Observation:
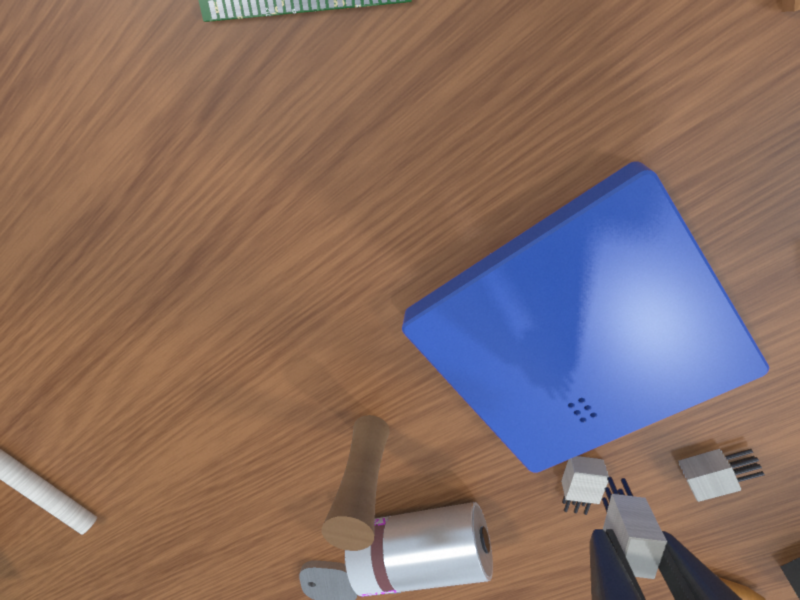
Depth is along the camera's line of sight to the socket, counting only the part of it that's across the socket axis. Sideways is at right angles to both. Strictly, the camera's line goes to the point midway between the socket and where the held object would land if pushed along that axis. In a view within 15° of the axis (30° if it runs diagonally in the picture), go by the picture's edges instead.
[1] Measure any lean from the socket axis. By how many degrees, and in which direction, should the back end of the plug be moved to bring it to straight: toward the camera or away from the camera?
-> 7°, away from the camera
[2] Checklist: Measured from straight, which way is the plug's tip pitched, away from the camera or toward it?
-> The tip is pitched 7° away from the camera.
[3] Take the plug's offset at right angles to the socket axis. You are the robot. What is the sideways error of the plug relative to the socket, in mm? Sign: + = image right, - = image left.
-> +2 mm
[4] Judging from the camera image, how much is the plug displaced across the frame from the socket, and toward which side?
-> 2 mm toward the right
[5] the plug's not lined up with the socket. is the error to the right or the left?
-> to the right
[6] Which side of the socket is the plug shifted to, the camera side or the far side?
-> The far side, 7 mm.
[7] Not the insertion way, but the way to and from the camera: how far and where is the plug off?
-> 7 mm too far from the camera
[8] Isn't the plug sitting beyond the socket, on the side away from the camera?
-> Yes
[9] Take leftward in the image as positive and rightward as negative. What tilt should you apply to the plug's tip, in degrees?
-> -3°
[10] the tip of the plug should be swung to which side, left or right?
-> right
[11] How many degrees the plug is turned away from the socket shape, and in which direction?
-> 41° clockwise
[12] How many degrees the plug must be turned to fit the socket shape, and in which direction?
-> 41° counterclockwise
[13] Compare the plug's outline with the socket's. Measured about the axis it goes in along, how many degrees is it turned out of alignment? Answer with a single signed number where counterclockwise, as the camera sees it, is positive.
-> -41 degrees
